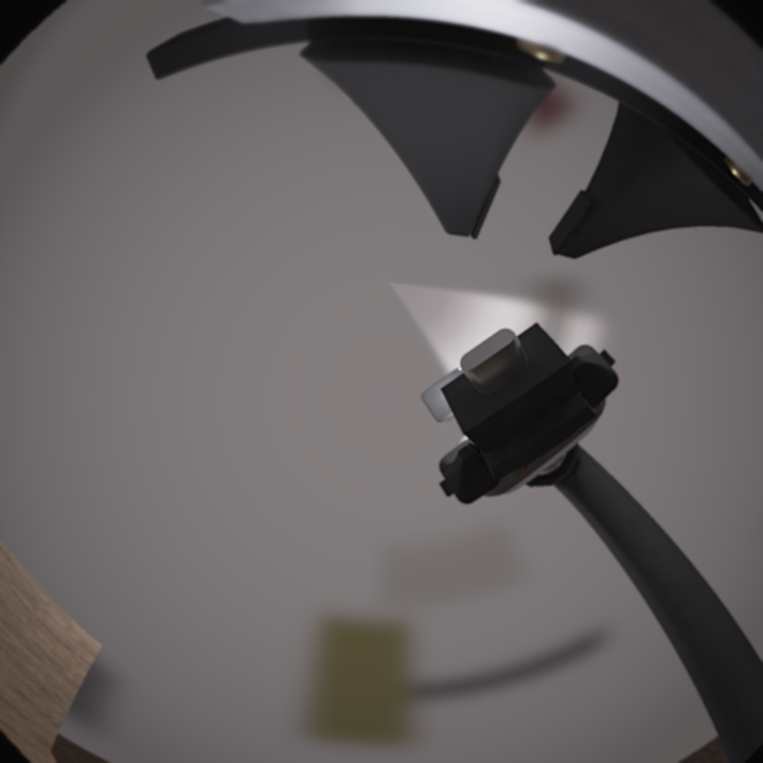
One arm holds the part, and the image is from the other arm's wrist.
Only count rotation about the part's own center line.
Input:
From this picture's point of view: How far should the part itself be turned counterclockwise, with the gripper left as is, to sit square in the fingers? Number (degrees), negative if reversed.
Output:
+5
